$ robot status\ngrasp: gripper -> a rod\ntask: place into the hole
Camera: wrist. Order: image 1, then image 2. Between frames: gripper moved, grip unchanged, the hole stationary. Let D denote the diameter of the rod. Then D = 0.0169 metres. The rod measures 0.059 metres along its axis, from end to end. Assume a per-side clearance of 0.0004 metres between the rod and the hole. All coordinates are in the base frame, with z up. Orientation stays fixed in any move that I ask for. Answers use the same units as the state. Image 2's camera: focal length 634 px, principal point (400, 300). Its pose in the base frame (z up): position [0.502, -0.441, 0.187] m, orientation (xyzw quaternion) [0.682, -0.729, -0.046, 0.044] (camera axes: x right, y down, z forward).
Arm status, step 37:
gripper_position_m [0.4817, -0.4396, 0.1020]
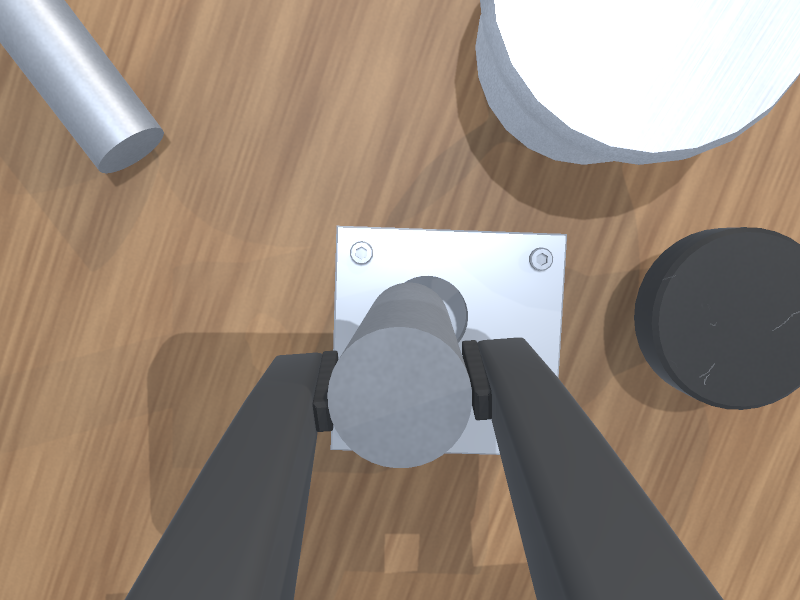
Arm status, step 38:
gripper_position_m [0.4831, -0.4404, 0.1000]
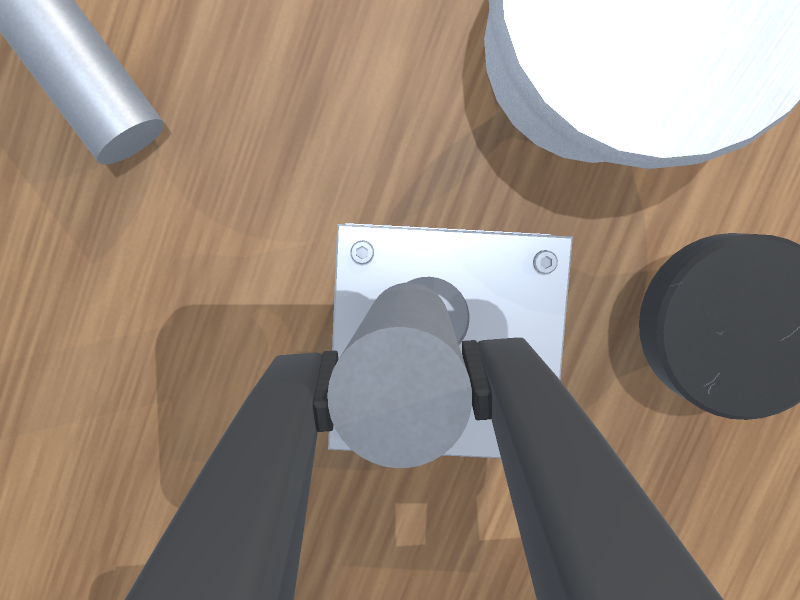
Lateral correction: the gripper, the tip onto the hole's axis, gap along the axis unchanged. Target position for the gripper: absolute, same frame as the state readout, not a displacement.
[0.4836, -0.4444, 0.1000]
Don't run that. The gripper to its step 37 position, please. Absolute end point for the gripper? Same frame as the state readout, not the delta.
[0.4817, -0.4396, 0.1020]
